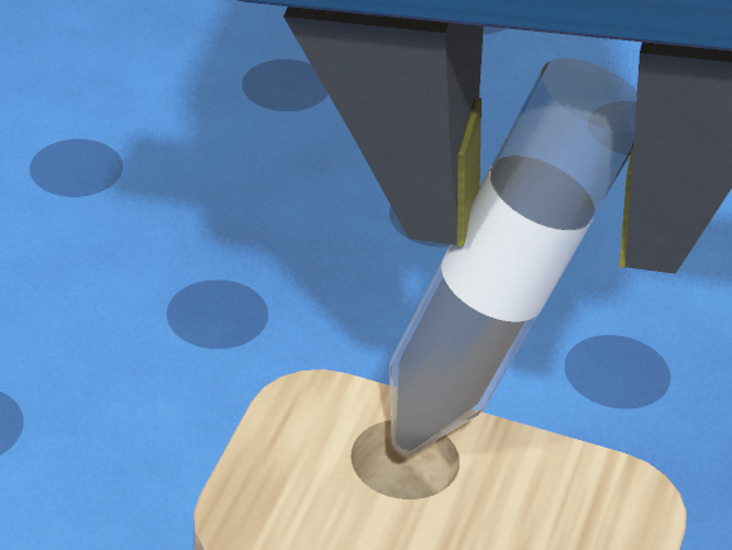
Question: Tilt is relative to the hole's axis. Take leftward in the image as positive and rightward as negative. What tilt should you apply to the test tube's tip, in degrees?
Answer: -17°
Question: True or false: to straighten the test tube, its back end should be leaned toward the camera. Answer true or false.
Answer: true
